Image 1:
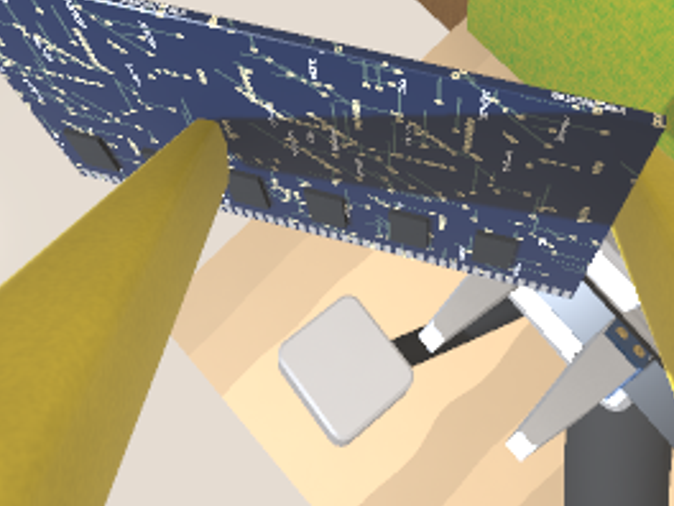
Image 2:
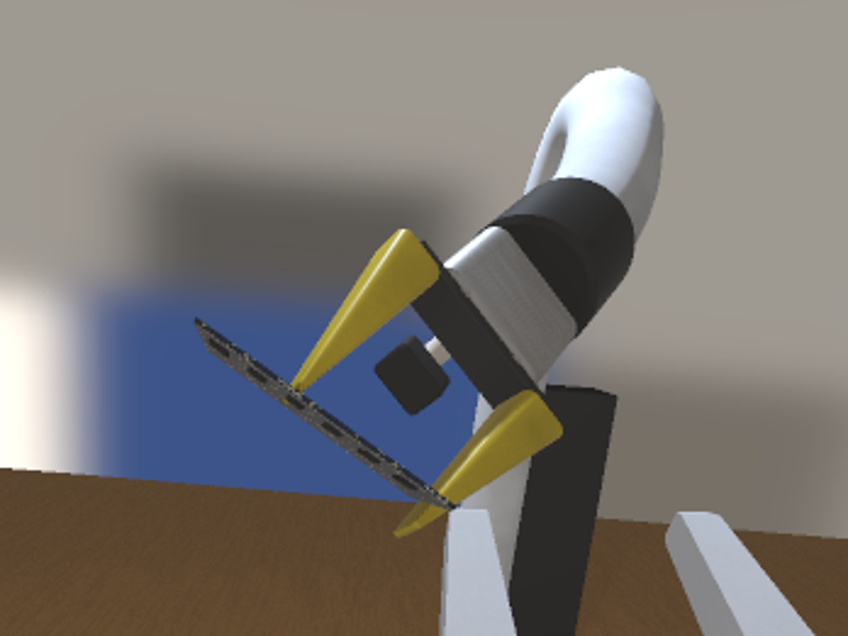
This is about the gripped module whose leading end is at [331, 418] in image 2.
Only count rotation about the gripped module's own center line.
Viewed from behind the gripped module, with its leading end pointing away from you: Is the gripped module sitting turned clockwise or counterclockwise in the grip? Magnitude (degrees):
14.5° clockwise
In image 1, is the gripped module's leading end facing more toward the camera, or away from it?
away
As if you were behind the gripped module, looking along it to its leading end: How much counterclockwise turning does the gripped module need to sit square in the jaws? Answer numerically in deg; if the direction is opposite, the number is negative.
14.5
